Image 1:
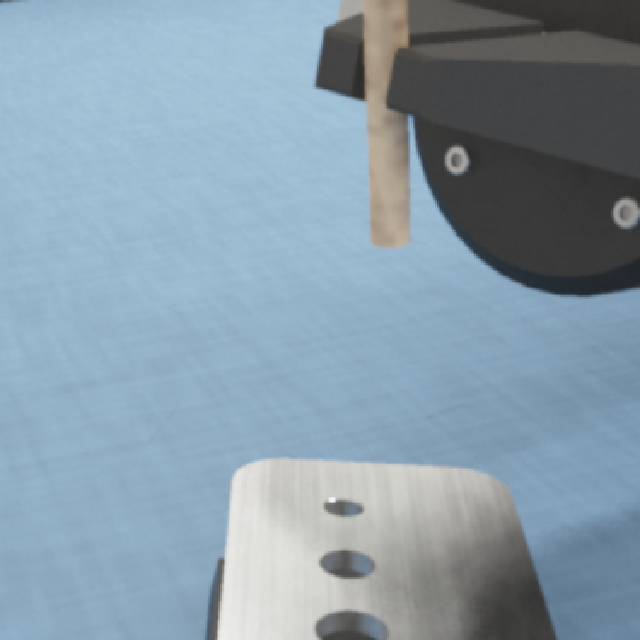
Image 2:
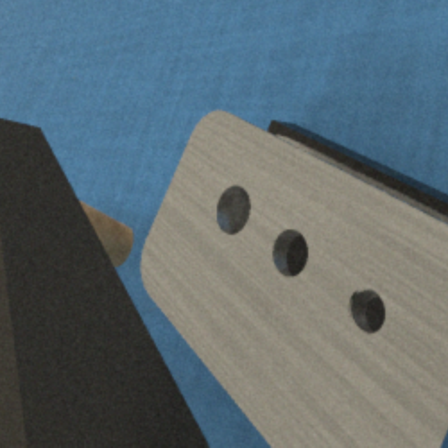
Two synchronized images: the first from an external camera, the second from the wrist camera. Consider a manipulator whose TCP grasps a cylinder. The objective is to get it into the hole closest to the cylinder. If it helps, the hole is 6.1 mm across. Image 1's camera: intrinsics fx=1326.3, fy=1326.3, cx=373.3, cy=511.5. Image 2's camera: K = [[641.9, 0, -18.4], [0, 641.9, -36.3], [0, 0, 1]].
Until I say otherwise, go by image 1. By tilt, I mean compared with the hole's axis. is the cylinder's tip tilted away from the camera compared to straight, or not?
yes
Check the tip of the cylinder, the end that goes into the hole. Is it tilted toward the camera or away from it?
Away from it
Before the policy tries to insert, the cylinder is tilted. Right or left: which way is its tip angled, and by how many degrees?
Right, 6 degrees
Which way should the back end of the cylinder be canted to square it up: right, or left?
It should be canted right.
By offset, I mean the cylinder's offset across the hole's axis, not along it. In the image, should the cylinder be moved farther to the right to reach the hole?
No
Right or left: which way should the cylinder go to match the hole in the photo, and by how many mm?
Left, 3.6 mm
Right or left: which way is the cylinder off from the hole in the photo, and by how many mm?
Right, 3.6 mm
